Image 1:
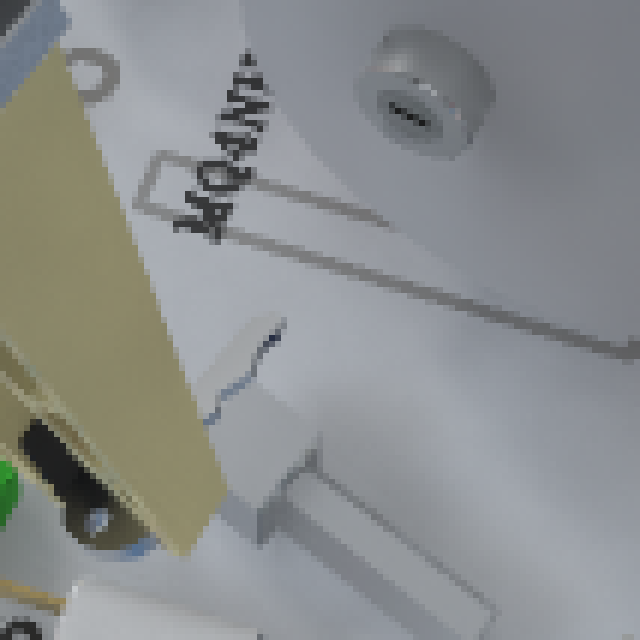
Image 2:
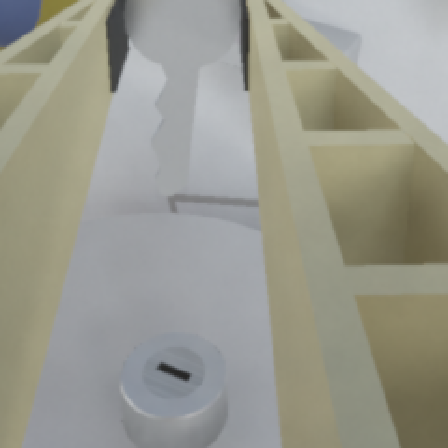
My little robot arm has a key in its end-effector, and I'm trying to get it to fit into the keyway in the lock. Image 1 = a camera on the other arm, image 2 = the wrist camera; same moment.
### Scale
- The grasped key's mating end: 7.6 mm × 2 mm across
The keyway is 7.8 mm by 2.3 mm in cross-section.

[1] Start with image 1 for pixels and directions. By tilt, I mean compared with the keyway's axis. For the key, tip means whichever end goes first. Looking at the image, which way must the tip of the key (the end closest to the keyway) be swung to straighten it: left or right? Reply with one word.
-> left

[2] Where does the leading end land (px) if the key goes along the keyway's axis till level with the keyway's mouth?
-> (409, 115)

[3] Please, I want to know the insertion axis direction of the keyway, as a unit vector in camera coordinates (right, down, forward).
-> [0.52, -0.65, 0.56]

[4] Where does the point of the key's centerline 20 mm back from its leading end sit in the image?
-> (200, 410)

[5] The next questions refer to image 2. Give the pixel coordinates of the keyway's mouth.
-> (173, 371)

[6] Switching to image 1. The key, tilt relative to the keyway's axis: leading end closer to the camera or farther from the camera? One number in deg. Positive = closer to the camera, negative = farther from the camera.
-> +2

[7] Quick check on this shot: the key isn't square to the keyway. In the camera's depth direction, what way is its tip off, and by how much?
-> Toward the camera, 2°

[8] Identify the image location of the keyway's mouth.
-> (409, 115)

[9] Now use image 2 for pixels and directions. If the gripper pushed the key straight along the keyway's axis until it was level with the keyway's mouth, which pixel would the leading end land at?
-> (173, 371)

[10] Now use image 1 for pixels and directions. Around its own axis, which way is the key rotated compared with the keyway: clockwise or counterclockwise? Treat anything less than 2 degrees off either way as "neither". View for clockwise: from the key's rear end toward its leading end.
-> Counterclockwise

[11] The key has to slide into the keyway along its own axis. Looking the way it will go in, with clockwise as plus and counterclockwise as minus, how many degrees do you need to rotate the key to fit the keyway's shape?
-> +27°

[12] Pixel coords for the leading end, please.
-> (279, 317)

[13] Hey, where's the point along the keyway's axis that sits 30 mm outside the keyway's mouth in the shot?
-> (325, 246)

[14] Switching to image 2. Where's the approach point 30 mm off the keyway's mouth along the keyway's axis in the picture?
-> (169, 256)

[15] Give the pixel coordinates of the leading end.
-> (166, 192)

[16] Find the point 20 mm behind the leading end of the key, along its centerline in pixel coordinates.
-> (174, 102)
